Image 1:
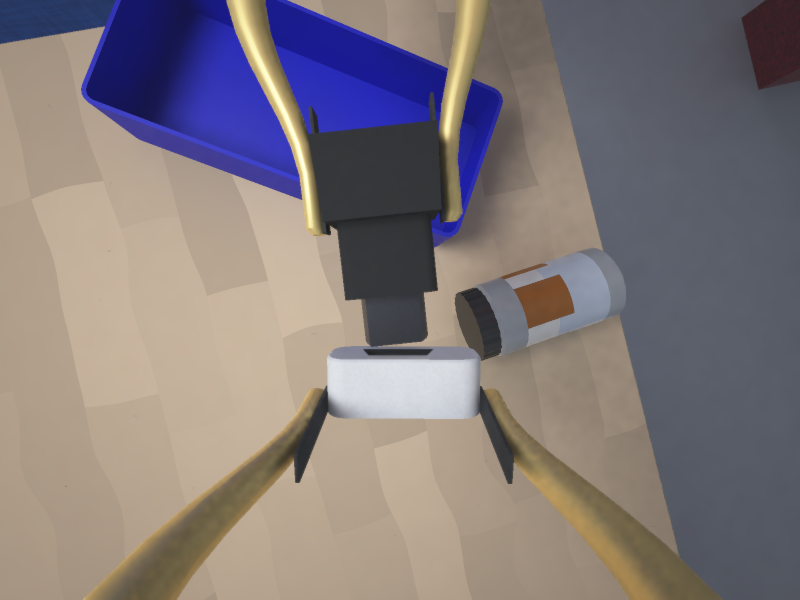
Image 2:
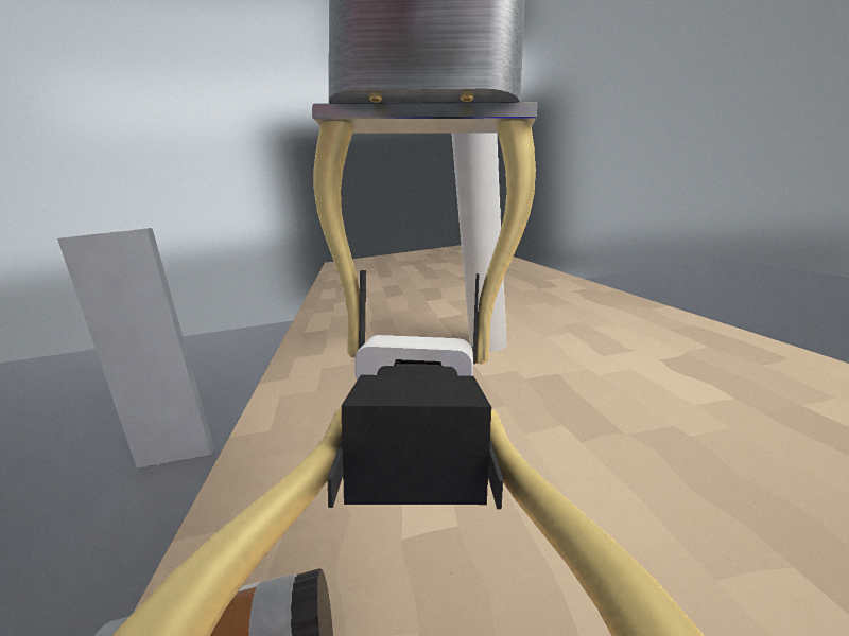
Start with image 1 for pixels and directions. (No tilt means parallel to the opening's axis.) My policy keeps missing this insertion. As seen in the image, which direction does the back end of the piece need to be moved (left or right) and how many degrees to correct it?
Right, 6 degrees
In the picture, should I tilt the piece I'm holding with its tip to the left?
Yes
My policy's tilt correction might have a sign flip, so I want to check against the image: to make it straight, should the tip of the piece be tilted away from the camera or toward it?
The tip should be tilted away from the camera.
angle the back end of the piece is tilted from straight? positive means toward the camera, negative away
-2°
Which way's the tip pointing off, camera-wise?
Toward the camera.
